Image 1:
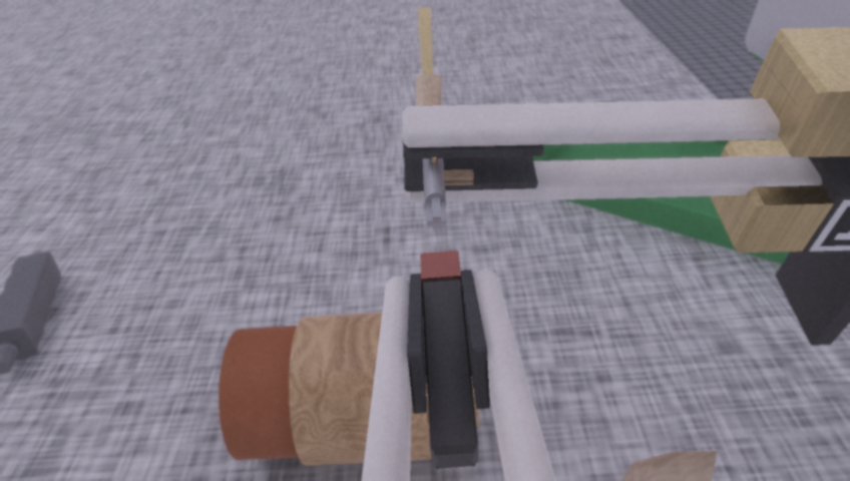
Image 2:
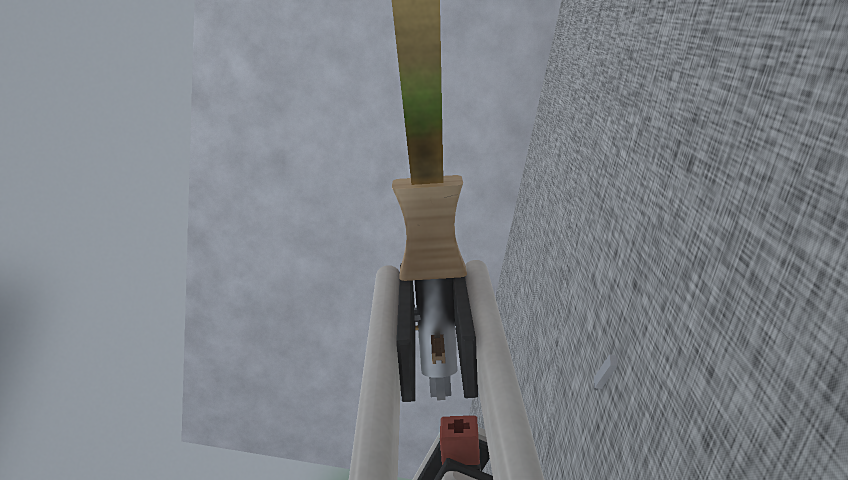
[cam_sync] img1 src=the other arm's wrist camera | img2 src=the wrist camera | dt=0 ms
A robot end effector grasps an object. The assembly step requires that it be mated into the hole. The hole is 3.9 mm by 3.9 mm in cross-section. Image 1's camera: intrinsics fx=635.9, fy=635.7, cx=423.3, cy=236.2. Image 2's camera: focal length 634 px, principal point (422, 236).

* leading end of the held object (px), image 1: (436, 223)
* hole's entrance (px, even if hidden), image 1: (440, 262)
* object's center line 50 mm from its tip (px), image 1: (427, 65)
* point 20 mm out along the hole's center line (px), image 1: (433, 181)
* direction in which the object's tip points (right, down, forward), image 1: [0.03, 0.74, -0.67]
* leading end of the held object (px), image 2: (440, 394)
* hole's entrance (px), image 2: (458, 426)
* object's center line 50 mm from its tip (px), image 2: (422, 104)
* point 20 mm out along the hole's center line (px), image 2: (450, 325)
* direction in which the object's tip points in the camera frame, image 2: [0.06, 0.93, 0.36]
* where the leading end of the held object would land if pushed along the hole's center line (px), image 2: (443, 426)
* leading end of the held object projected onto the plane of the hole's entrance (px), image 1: (438, 252)

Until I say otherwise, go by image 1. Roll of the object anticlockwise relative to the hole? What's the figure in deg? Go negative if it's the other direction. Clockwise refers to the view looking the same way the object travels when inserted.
+4

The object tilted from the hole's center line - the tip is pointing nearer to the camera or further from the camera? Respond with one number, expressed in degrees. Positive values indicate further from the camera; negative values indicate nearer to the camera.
-1

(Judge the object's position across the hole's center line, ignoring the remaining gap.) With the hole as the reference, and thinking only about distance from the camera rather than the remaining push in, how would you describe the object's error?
Closer to the camera than the target

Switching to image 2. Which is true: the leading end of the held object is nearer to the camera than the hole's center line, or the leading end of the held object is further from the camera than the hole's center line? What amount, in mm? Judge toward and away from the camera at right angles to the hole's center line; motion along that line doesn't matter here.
further, 0.2 mm

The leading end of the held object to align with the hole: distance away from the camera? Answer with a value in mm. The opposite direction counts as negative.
-0.2
